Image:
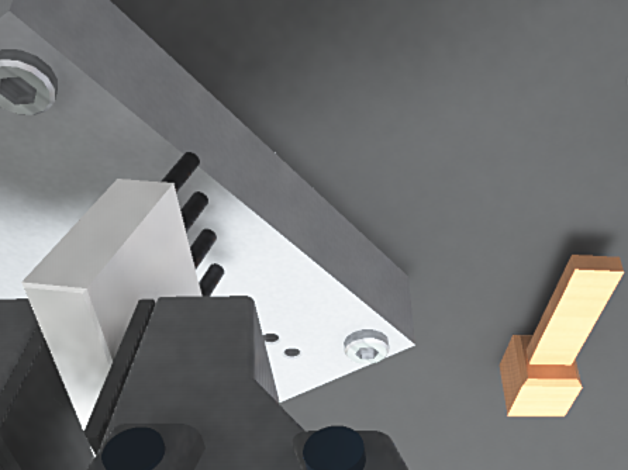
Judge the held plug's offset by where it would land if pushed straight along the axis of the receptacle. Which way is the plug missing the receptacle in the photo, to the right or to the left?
It's missing it to the left.
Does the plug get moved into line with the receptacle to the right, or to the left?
right
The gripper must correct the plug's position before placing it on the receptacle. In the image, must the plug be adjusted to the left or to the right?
To the right
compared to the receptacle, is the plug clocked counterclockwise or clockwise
clockwise
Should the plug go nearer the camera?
No
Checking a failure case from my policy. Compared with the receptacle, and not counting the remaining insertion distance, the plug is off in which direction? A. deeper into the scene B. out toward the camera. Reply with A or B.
B
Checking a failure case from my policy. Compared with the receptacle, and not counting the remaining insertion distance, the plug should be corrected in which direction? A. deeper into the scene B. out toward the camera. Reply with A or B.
A
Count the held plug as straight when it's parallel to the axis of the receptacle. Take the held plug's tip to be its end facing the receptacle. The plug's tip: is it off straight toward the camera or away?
Away, by 11°.
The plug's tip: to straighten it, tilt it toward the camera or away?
Toward, by 11°.
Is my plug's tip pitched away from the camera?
Yes.
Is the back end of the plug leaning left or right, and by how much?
Left, 19°
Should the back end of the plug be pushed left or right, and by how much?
Right, 19°
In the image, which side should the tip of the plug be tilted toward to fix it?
Left
